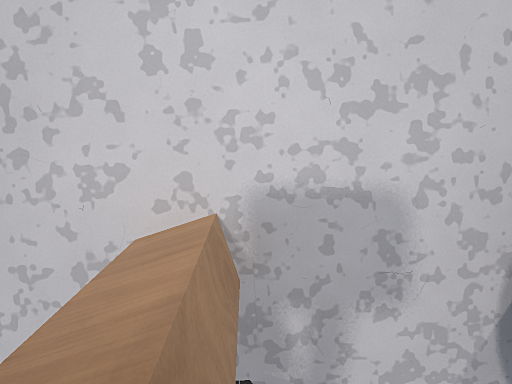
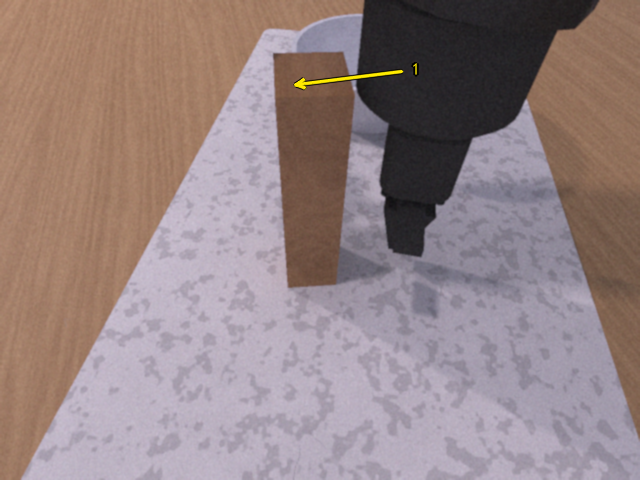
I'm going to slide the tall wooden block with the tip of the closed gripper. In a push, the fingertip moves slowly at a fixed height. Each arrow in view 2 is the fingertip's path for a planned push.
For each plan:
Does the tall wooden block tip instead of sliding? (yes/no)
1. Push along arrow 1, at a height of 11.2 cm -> yes
